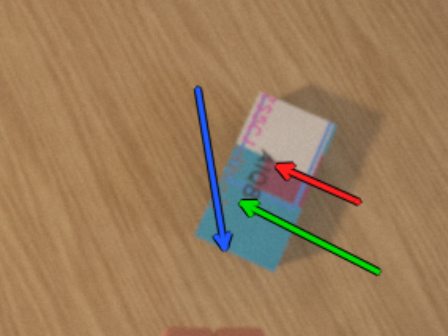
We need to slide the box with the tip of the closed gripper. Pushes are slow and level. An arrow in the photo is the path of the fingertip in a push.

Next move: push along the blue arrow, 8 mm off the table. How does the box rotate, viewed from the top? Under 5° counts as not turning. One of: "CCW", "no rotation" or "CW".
CCW
